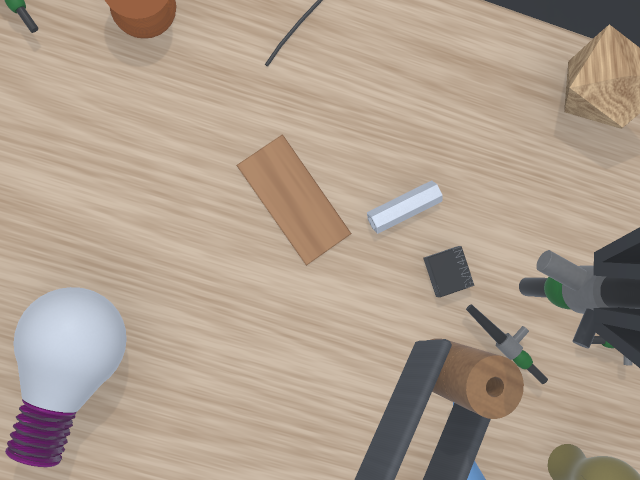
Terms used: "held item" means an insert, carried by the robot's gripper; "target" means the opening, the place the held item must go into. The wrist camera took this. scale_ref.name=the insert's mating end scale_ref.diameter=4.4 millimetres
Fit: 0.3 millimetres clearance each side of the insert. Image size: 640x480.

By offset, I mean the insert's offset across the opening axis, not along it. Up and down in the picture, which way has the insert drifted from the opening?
Up
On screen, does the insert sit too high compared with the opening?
Yes
